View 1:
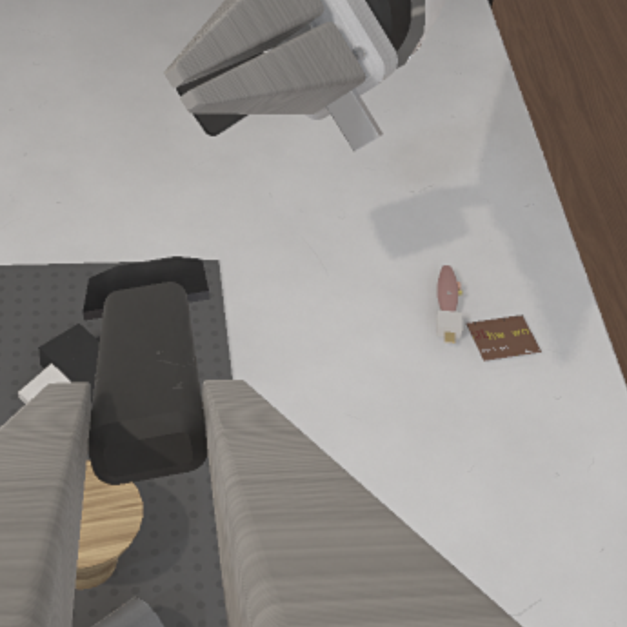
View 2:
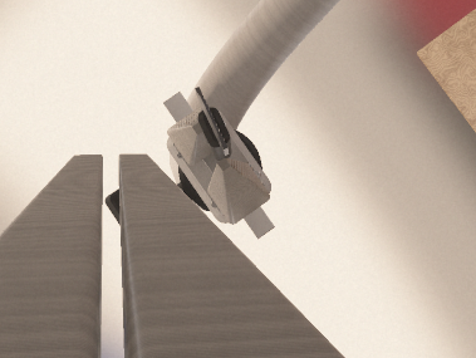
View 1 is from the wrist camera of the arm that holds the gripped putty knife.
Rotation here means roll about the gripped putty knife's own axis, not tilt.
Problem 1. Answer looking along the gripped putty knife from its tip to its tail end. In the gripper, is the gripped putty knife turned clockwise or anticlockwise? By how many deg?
Clockwise, 10 degrees
